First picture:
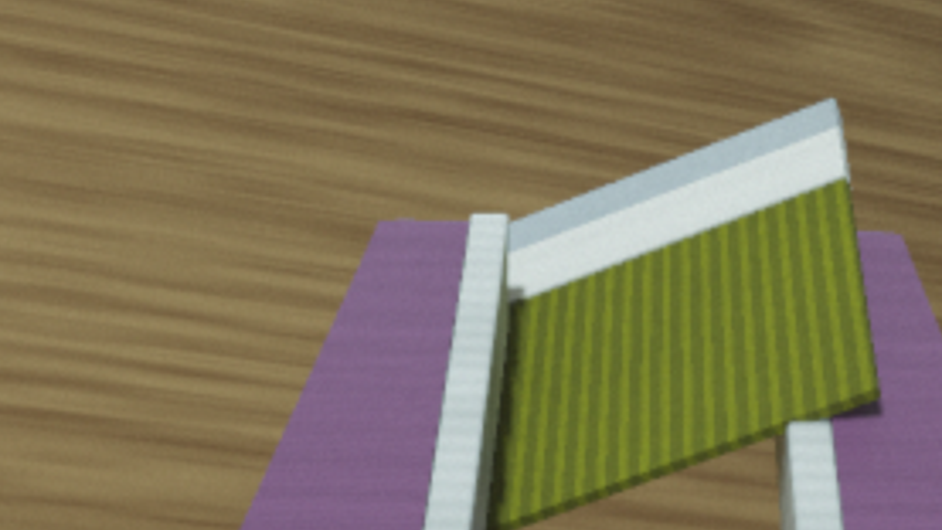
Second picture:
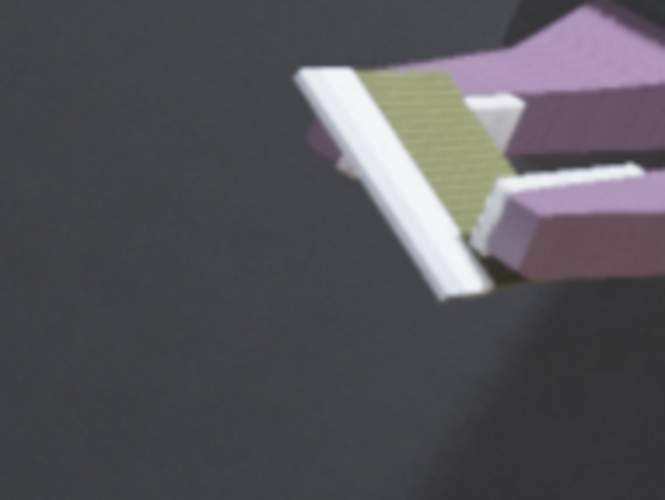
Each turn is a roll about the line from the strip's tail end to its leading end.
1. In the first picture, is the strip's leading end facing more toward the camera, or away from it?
away

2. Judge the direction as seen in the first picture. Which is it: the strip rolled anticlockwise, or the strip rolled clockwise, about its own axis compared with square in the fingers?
anticlockwise

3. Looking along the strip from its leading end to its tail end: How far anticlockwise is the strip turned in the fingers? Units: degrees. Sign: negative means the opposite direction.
-25
